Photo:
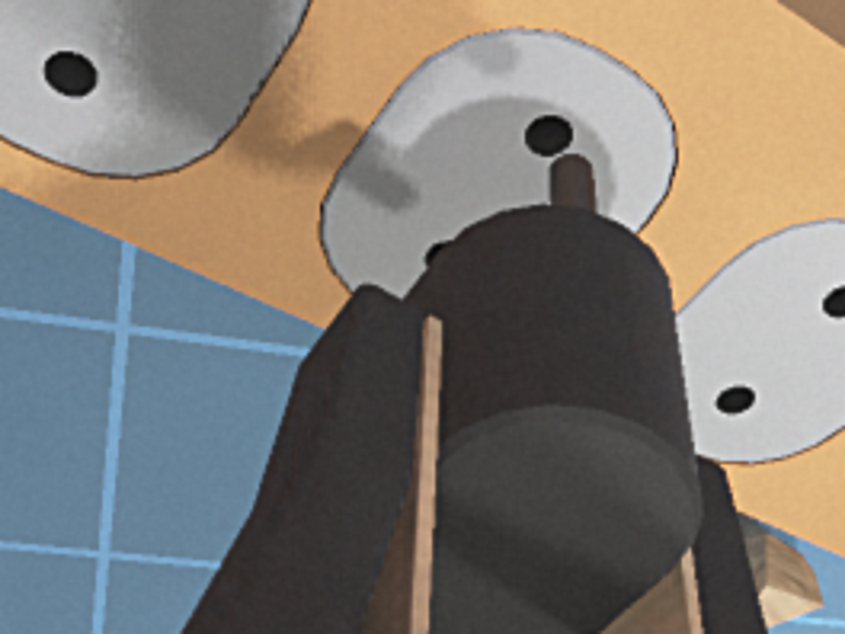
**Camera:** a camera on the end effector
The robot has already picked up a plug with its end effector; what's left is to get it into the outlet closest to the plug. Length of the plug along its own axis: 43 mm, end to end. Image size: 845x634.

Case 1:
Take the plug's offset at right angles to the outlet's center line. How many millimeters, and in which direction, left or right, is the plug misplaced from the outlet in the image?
1 mm, right
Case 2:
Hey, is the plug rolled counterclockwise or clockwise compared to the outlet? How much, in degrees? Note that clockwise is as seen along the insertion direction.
1° counterclockwise
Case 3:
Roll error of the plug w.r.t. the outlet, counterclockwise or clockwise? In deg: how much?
1° counterclockwise
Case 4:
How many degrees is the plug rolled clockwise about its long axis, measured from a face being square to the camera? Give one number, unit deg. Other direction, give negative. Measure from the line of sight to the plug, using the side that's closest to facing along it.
35
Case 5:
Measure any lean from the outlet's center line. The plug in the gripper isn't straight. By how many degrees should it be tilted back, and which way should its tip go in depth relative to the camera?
4°, tip toward the camera
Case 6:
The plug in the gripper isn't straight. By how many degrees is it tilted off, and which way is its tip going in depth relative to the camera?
4°, tip away from the camera
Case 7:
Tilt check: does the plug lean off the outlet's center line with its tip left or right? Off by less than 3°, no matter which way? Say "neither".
Right
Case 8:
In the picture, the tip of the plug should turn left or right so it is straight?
left
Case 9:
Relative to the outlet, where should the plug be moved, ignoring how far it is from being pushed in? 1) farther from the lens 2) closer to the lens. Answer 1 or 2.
1
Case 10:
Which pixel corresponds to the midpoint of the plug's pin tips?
(515, 237)
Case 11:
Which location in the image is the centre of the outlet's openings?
(496, 199)
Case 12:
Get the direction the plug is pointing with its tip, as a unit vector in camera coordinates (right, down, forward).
[0.00, -0.70, 0.71]
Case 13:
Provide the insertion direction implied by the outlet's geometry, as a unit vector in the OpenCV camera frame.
[-0.08, -0.74, 0.67]
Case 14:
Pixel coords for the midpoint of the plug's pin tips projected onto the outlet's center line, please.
(504, 261)
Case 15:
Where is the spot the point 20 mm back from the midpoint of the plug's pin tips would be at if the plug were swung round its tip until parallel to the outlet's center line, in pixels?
(534, 375)
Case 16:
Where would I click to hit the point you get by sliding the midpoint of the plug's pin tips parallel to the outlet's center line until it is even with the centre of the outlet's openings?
(506, 176)
